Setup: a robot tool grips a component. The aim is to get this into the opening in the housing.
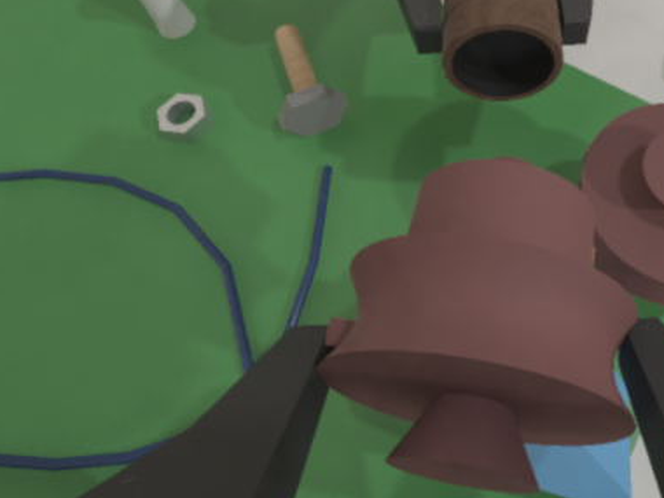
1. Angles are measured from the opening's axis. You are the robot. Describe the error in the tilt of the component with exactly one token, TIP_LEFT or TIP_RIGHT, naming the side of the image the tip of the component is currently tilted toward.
TIP_RIGHT
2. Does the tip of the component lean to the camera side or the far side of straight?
It leans to the far side, by 2°.
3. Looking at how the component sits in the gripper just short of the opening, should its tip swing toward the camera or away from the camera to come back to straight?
Its tip should swing 2° toward the camera.
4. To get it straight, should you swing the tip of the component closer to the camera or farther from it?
closer
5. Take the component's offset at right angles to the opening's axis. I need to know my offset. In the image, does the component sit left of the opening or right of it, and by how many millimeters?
Right of it, 0.8 mm
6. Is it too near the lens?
No
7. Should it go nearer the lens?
Yes
